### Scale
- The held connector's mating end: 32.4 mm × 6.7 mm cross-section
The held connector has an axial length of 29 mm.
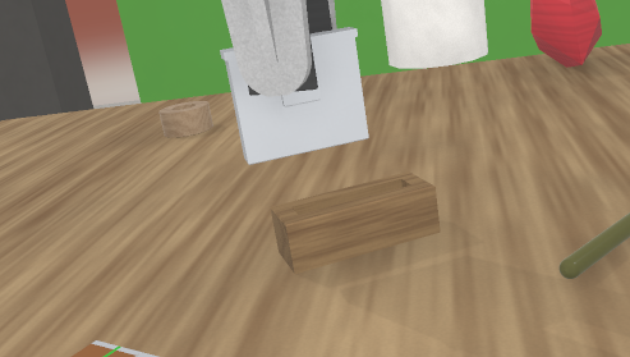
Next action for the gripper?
Twist the held connector 3.1° anticlockwise, as seen from its top. Move the held connector 9.9 mm to the right and 1.7 mm away from the viewer. Then slide it straight in.

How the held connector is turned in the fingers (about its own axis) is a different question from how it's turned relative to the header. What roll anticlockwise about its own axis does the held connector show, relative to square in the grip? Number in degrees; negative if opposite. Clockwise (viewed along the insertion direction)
+31.8
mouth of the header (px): (351, 196)
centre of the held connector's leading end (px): (307, 149)
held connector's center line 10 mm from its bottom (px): (300, 112)
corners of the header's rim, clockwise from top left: (291, 207), (401, 178), (411, 185), (298, 214)
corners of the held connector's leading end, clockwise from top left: (244, 159), (361, 133), (369, 138), (248, 165)
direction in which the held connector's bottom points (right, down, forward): [0.14, 0.94, 0.31]
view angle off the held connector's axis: 75.1°
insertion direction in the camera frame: [0.14, 0.94, 0.31]
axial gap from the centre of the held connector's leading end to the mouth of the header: 15.5 mm
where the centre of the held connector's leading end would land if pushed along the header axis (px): (316, 203)
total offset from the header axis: 10.0 mm
